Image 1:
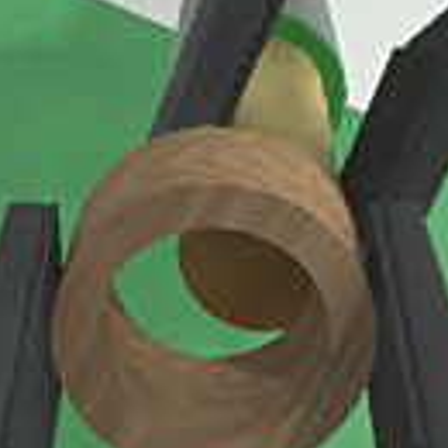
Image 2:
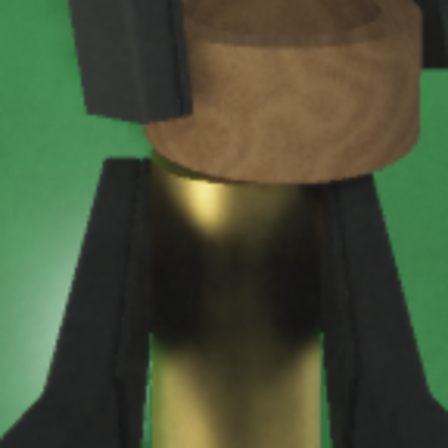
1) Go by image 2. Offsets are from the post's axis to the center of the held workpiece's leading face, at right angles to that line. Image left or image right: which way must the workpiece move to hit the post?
Image left

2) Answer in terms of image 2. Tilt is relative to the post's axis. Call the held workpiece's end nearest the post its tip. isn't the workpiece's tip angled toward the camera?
no

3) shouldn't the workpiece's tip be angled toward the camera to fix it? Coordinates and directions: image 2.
yes

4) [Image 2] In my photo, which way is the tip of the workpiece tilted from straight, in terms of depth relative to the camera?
Away from the camera

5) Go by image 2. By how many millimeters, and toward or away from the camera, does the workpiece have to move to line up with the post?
2.4 mm toward the camera.
